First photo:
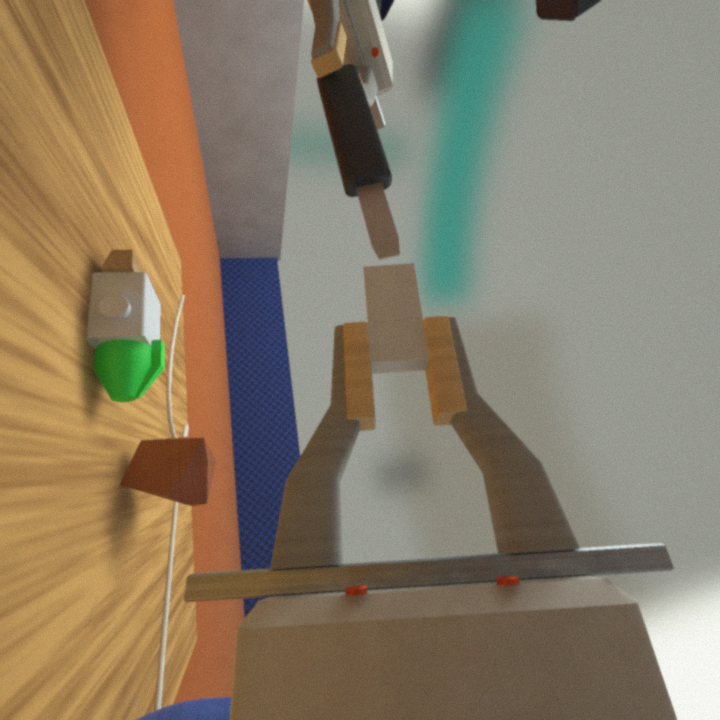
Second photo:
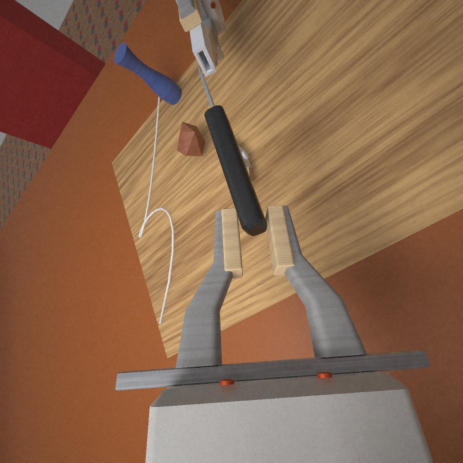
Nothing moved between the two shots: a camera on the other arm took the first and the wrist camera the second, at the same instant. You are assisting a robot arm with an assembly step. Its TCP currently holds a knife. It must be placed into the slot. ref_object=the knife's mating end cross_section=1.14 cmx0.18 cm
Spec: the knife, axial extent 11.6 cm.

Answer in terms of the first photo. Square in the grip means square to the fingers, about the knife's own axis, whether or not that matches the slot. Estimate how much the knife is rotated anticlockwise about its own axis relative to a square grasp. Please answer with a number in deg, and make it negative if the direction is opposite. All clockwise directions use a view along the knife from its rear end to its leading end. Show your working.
Across its leading end, its midline runs from (379,259) to (400,254)
Square in the fingers, that would run from (379,261) to (399,253)
So it's rolled about 15° anticlockwise
Answer: +15
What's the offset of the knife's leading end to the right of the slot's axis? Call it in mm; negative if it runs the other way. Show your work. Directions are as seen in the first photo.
Leading end at (389,257), slot at (388,273)
Gap along the axis ≈ 11.1 mm
Pushed straight in, it lands at (392,279)
Its miss has a component of 3.3 px to the right
Scale that way ≈ 2.64 px/mm
Offset = 3.3 / 2.64 = 1.2 mm
Answer: +1.2
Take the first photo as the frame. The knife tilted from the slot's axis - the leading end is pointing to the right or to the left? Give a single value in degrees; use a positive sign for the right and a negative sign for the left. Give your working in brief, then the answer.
Leading end at (389,257)
50 mm back along its center line: (363,168)
If it were straight, that would be at (379,175)
The difference has a component of 14.6 px to the left
At about 2.2 px/mm, that's 14.6 / 2.2 = 6.6 mm
Its rear end leans asin(6.6 / 50) = 8° that way, so its leading end points to the right
Answer: +8
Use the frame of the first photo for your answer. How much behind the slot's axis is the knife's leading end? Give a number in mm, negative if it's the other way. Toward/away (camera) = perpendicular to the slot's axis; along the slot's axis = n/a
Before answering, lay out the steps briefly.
The first photo: leading end at (389,257), slot at (388,273)
The second photo: leading end at (200,72), slot at (205,62)
Let g be the gap along the axis, d the offset away from the first photo's camera, and s the offset to the right in the first photo
s ≈ 1.3 mm
In the first photo it looks 6.0 mm out along the axis: 0.76 g - 0.65 d = 6.0
In the second photo it looks -4.1 mm across the axis (right is positive): -0.99 d - 0.17 s = -4.1
Solving: g = 11.2 mm, d = 3.9 mm
Answer: +3.9
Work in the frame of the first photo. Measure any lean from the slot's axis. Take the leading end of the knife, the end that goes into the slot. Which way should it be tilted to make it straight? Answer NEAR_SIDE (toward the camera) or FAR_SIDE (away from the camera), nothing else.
NEAR_SIDE
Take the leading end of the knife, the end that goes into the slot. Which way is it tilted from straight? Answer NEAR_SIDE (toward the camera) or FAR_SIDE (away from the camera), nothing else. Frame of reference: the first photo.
FAR_SIDE
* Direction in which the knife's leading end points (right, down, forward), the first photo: [0.20, 0.90, -0.38]
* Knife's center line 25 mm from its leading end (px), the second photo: (210,100)
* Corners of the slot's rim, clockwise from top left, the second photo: (198,54), (203,51), (211,69), (207,71)
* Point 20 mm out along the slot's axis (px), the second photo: (208,80)
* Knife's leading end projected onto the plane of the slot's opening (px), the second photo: (199,62)
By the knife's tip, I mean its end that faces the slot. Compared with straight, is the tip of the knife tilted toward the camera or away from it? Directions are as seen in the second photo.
The tip is tilted 6° toward the camera.
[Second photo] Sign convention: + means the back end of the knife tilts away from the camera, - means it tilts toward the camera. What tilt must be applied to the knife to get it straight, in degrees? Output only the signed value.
-6
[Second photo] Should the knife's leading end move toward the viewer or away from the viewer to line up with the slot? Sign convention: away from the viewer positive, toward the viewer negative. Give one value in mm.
+0.5
